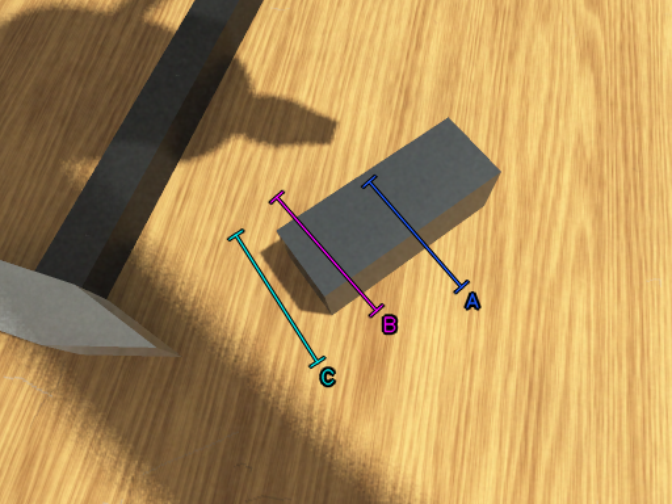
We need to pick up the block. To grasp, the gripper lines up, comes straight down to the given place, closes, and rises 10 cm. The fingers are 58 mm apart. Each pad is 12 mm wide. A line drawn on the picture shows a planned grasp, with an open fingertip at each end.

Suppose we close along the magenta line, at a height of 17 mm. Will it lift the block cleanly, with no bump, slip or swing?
Yes.
